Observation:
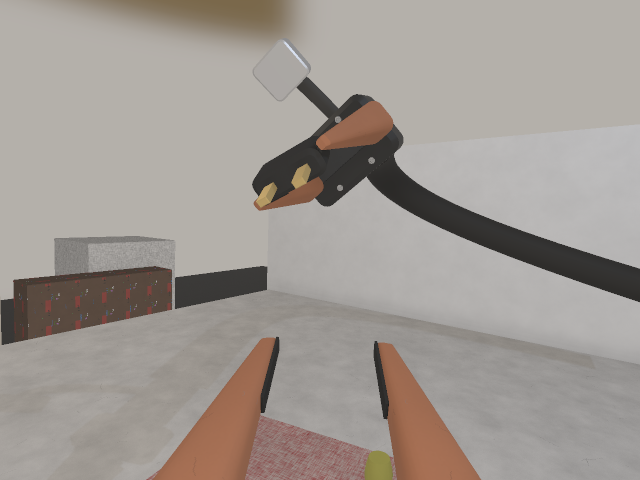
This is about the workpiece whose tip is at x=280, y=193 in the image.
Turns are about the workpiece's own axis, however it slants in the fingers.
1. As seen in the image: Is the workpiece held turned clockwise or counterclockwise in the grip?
Clockwise
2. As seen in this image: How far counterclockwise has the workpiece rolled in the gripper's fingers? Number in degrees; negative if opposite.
-14
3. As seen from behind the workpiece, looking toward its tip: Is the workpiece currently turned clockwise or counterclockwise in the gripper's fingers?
Counterclockwise
